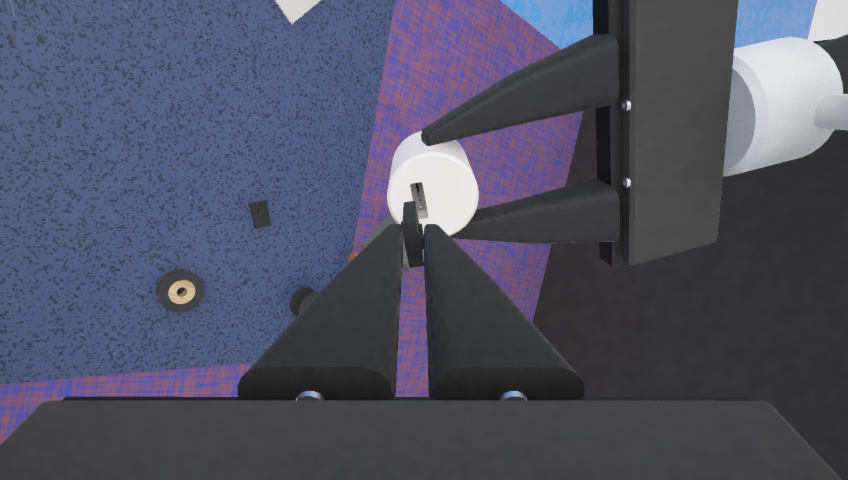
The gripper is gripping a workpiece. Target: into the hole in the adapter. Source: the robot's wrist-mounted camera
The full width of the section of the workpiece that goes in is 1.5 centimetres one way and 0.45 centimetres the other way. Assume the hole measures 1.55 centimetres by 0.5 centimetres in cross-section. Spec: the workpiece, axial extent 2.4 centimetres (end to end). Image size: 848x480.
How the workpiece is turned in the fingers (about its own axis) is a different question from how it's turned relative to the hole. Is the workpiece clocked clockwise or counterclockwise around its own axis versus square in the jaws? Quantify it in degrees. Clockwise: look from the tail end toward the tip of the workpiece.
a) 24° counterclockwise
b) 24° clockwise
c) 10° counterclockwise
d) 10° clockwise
c
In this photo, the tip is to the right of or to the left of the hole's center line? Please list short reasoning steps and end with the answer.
Tip at (412, 219), hole at (419, 201)
Gap along the axis ≈ 12.1 mm
Pushed straight in, it lands at (412, 208)
Its miss has a component of 6.6 px left
Scale that way ≈ 2.5 px/mm
Offset = 6.6 / 2.5 = 2.6 mm
Answer: left
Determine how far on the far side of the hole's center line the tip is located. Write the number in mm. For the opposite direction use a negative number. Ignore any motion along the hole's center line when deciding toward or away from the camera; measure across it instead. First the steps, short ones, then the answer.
Tip at (412, 219), hole at (419, 201)
Gap along the axis ≈ 12.1 mm
Pushed straight in, it lands at (412, 208)
Its miss has a component of 7.2 px to the far side
Scale that way ≈ 2.35 px/mm
Offset = 7.2 / 2.35 = 3.1 mm
Answer: +3.1
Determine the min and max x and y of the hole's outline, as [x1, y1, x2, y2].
[409, 181, 429, 219]
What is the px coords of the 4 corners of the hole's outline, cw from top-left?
(409, 184), (422, 181), (429, 217), (416, 219)
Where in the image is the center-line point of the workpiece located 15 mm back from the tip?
(412, 235)
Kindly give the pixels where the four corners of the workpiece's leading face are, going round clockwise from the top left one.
(403, 202), (415, 200), (421, 236), (410, 238)
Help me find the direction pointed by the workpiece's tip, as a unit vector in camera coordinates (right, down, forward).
[-0.02, -0.40, 0.92]
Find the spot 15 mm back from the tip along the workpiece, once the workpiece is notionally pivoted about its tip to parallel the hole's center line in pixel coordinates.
(412, 236)
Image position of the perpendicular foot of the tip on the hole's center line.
(419, 212)
